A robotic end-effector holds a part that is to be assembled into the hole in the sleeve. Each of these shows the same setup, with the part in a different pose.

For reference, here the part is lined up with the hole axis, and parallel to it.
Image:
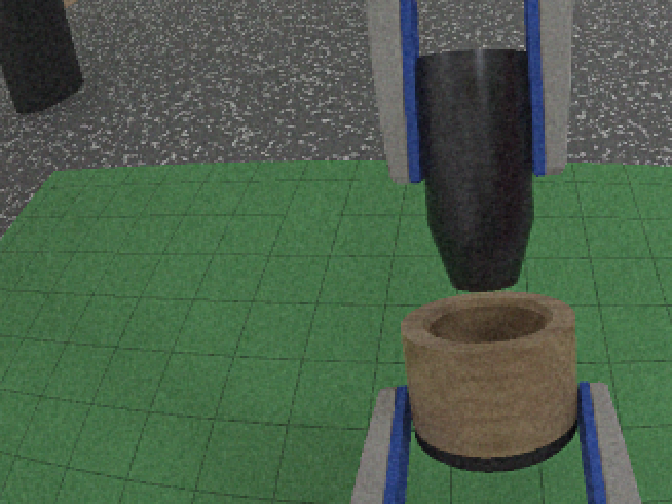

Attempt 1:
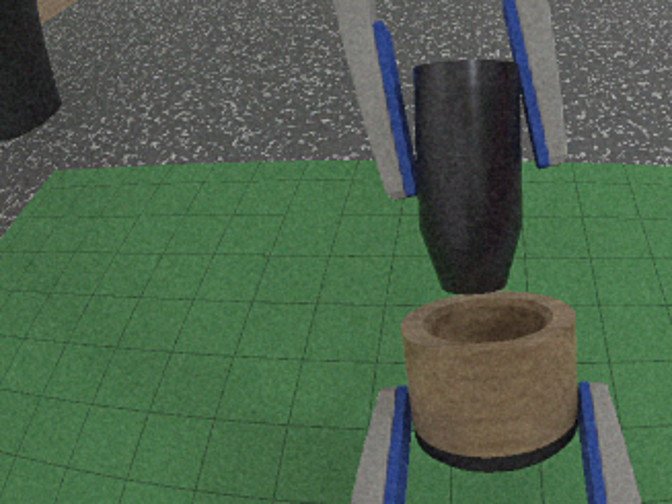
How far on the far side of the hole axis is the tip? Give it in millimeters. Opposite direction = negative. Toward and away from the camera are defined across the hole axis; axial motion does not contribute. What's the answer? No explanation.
3.1
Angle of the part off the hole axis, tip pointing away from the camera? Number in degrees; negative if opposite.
-2
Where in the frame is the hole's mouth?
[487, 317]
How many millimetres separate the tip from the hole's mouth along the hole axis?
6.0 mm

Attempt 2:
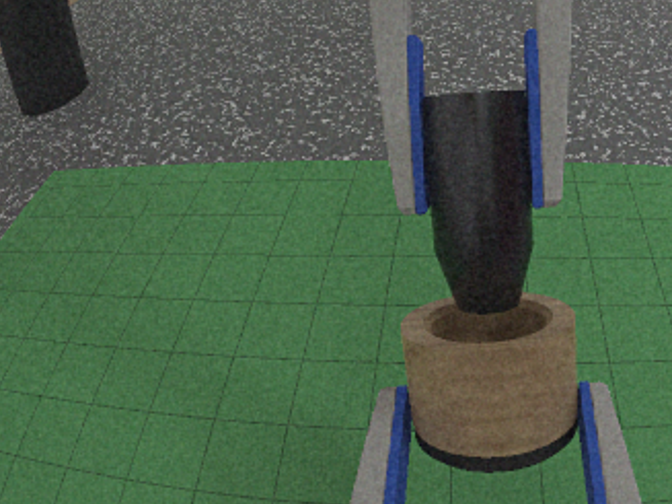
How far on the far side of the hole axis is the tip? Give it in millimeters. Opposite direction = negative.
7.2
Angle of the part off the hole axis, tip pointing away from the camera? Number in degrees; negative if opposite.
0
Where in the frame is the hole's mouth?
[487, 317]
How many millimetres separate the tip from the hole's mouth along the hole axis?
0.6 mm

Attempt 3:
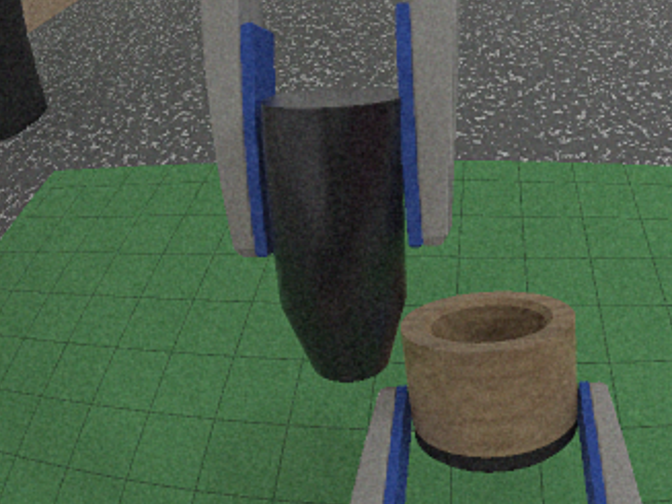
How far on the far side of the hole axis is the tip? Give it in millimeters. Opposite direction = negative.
-17.4
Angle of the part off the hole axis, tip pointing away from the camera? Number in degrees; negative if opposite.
10
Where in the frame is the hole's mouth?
[487, 317]
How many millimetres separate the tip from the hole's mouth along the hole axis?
1.3 mm

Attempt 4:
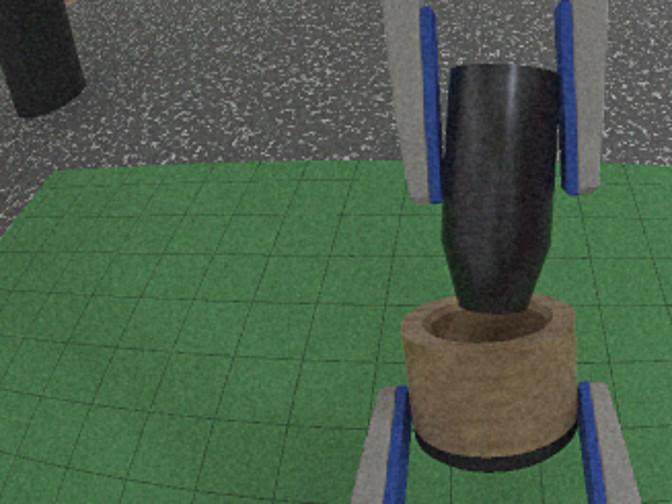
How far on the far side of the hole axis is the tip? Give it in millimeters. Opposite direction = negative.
-5.0
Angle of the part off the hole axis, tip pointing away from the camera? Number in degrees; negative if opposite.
-5
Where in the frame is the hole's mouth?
[487, 317]
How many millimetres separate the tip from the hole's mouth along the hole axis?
4.2 mm
